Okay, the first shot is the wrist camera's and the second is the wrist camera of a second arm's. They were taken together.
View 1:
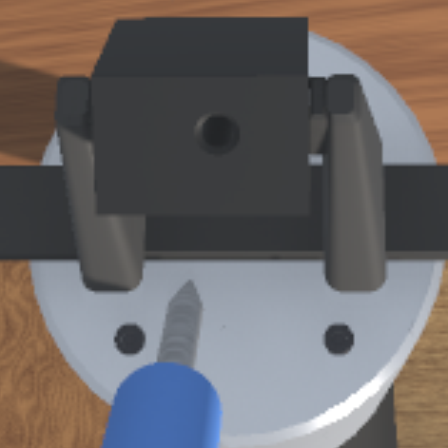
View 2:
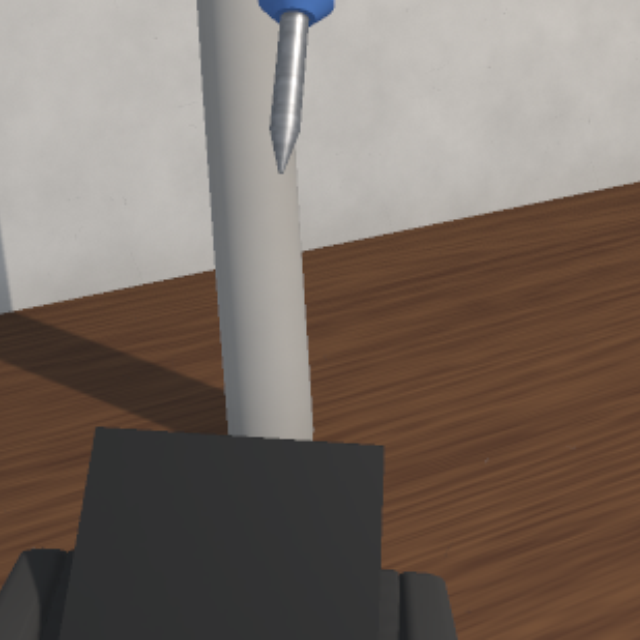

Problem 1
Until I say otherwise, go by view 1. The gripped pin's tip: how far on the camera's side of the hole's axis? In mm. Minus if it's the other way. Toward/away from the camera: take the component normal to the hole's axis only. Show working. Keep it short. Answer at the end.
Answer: View 1: tip at (190, 281), hole at (217, 133)
View 2: tip at (280, 173), hole at (266, 450)
Let g be the gap along the axis, d the offset away from view 1's camera, and s the offset to the right in view 1
s ≈ -0.2 mm
In view 1 it looks 14.1 mm out along the axis: 0.39 g + 0.92 d = 14.1
In view 2 it looks 26.7 mm out along the axis: 0.99 g + 0.1 d + 0.02 s = 26.7
Solving: g = 26.6 mm, d = 4.1 mm
=> -4.1
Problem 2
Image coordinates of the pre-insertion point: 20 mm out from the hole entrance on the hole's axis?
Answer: (204, 212)
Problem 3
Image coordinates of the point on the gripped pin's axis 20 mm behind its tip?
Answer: (168, 405)
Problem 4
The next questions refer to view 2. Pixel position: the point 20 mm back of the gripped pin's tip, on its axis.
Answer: (295, 10)
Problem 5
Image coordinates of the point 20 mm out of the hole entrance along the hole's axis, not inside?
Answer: (284, 245)
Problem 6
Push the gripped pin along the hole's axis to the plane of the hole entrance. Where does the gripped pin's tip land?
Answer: (254, 445)
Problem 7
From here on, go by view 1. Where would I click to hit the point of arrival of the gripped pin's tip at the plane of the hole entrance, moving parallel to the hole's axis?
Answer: (210, 166)
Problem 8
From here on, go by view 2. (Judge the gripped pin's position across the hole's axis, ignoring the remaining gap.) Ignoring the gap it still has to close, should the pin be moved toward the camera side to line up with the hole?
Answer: No
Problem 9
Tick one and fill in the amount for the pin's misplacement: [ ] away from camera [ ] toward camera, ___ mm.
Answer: Toward camera, 4.0 mm
